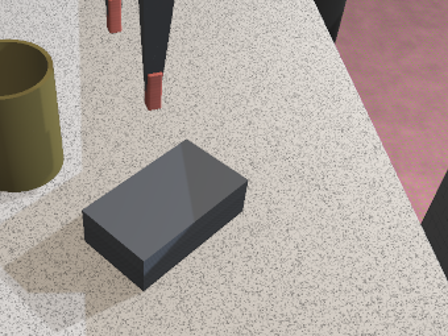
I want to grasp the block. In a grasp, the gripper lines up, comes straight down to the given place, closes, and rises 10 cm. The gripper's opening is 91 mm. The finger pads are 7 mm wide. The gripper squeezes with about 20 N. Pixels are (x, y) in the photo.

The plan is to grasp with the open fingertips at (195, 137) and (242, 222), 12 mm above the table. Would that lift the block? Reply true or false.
false
